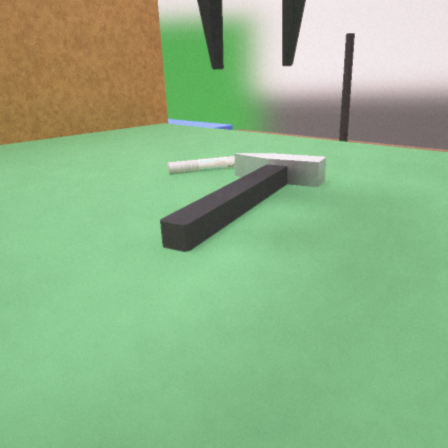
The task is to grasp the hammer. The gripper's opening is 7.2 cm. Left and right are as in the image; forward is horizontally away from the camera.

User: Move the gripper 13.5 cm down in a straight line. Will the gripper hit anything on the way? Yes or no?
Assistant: Yes
